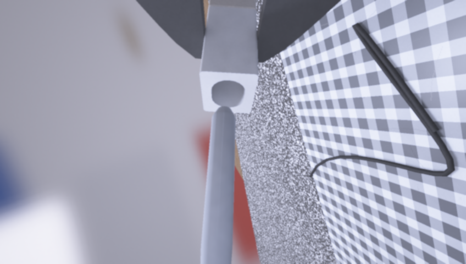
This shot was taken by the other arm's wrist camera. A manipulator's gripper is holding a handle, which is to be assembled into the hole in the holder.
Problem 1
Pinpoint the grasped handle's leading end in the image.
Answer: (224, 112)
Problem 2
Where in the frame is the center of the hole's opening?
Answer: (228, 95)
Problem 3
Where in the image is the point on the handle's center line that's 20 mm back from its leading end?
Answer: (221, 163)
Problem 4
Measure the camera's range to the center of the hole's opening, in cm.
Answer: 8.9 cm
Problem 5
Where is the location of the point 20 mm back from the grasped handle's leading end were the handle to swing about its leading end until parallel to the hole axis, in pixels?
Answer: (221, 163)
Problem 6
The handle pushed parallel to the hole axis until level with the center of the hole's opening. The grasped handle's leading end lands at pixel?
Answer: (225, 92)
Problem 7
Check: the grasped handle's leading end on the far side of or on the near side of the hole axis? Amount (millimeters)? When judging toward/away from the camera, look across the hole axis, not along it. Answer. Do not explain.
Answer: near side, 2 mm
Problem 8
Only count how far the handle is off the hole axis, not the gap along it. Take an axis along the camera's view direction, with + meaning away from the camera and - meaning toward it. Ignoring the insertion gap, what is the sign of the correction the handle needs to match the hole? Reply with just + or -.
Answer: +
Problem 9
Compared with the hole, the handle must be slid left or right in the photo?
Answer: Right
